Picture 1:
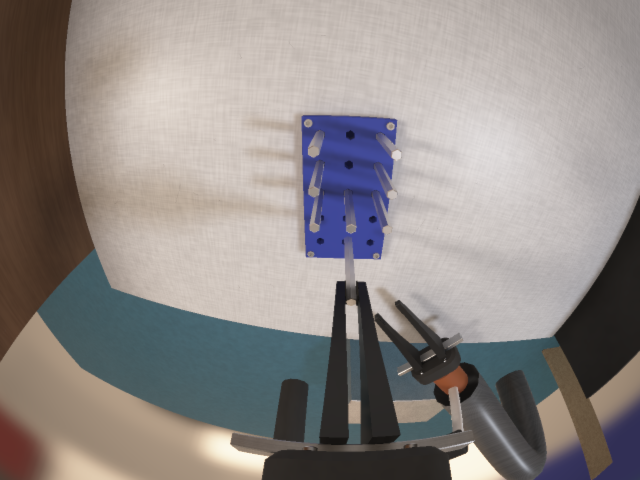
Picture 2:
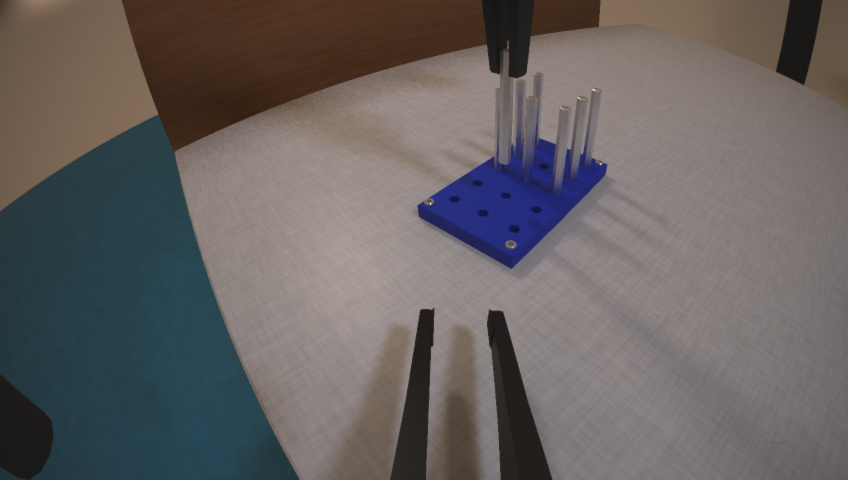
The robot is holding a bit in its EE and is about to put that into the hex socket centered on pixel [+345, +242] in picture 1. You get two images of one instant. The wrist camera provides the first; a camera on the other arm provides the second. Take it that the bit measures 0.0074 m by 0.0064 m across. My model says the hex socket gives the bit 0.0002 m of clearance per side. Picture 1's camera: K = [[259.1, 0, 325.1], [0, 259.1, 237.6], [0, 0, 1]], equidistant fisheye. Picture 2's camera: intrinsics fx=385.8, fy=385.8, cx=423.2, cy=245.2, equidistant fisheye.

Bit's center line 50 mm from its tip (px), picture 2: (506, 85)
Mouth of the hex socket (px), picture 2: (483, 212)
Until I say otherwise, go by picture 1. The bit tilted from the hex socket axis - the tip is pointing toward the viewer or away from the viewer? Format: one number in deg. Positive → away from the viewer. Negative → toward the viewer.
0.0
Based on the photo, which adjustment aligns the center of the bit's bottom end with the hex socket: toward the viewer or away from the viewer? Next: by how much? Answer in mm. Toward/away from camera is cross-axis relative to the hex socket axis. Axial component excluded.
Away, 20.4 mm
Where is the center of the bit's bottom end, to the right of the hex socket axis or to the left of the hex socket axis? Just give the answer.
Right
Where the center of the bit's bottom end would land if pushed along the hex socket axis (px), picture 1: (347, 223)
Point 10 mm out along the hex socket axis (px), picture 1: (345, 248)
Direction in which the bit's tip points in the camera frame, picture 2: [0.08, 0.74, 0.67]
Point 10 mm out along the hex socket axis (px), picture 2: (483, 199)
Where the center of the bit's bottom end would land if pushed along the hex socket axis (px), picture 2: (502, 198)
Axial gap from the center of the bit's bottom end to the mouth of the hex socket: 27.7 mm
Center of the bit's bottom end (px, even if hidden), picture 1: (348, 239)
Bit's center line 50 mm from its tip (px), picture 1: (350, 279)
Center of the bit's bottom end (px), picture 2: (504, 162)
